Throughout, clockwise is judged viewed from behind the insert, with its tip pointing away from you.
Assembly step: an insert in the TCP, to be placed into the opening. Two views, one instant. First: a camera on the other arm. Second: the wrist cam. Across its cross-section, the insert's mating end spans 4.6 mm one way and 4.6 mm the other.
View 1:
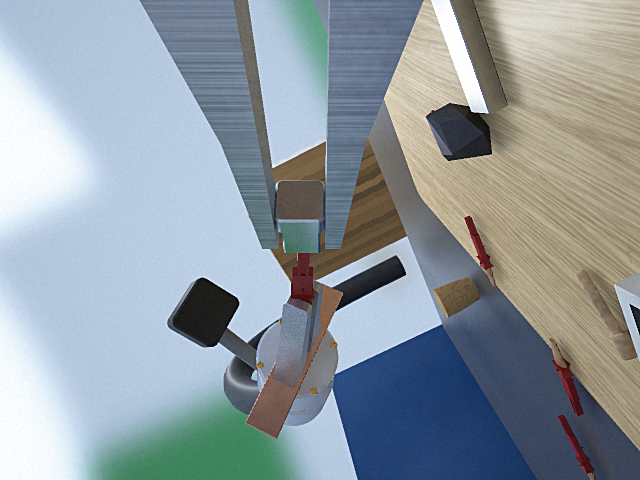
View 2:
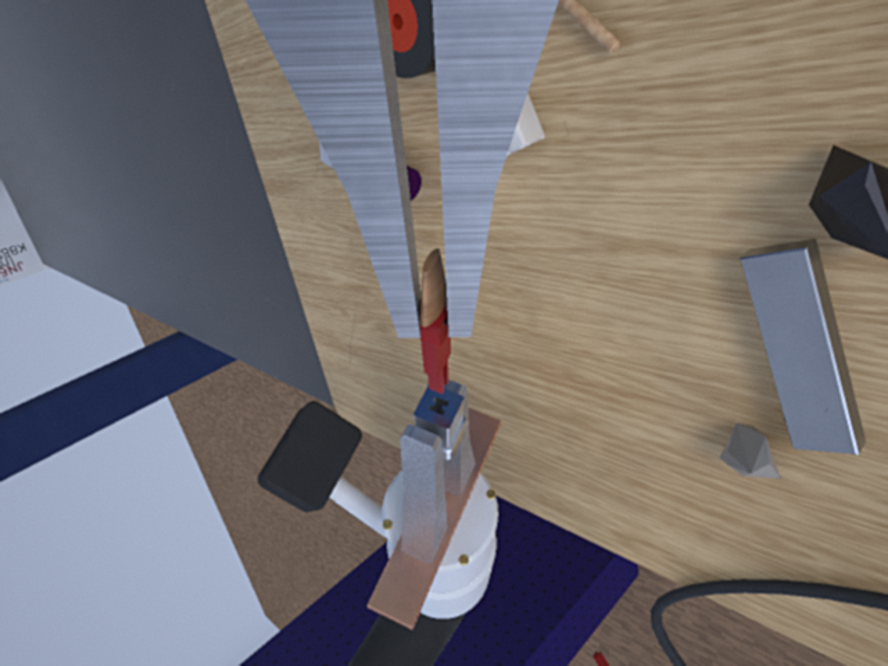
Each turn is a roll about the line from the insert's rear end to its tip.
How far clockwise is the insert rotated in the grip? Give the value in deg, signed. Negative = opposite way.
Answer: 26

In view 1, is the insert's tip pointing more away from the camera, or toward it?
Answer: toward

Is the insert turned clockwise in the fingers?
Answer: yes
